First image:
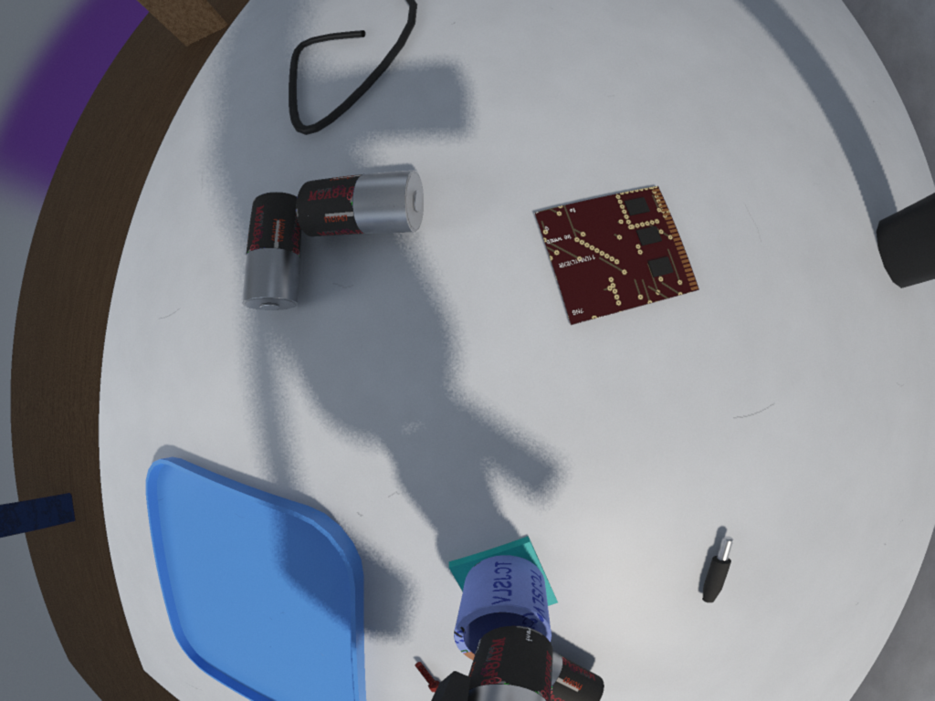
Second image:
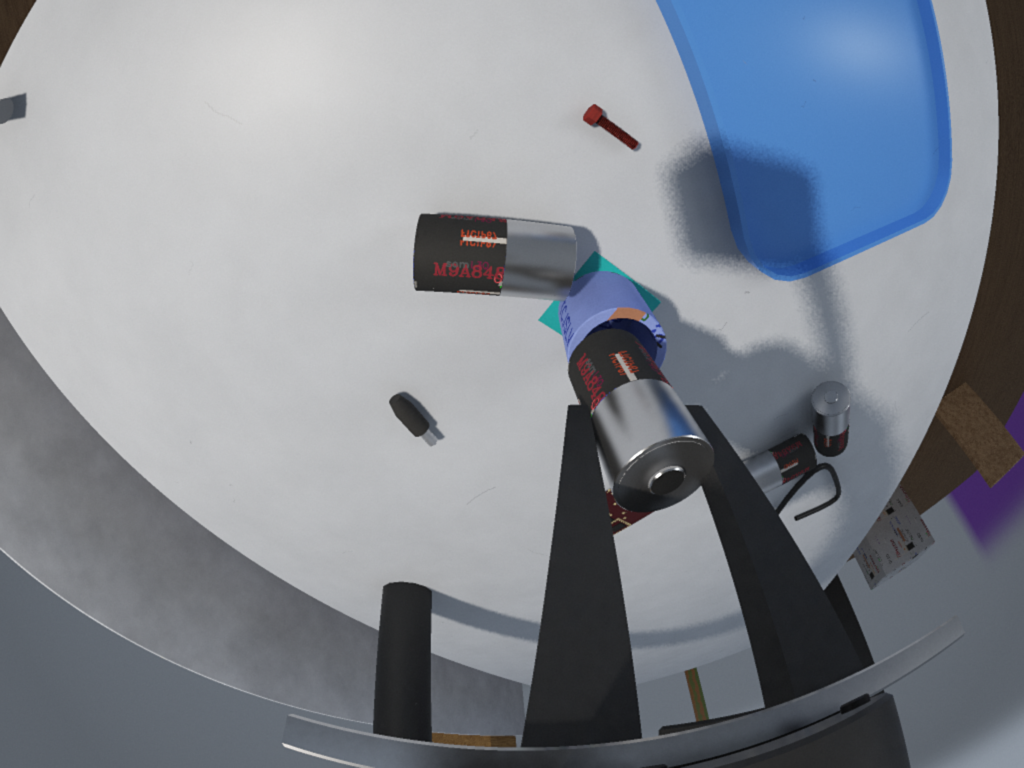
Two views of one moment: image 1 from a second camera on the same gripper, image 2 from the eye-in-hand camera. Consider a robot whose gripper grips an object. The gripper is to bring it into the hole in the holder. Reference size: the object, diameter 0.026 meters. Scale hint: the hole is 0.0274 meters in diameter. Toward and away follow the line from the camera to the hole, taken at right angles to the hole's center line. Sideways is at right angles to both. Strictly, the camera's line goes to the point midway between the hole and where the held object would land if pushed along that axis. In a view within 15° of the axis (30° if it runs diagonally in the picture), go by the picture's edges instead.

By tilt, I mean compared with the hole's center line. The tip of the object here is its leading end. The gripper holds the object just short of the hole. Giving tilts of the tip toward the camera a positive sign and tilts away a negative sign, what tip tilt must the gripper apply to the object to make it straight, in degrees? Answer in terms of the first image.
+2°
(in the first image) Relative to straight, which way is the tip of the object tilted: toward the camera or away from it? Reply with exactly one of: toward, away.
away
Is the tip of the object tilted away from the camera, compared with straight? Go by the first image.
Yes
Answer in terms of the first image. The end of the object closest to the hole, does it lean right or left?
It leans right.
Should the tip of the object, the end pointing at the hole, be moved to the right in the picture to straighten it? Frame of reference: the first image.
No
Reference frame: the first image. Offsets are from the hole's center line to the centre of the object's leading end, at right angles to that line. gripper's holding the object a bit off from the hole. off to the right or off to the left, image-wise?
to the right
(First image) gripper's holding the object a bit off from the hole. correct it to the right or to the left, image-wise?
to the left
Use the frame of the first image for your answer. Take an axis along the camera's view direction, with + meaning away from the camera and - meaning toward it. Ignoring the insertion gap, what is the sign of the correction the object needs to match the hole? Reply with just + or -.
-
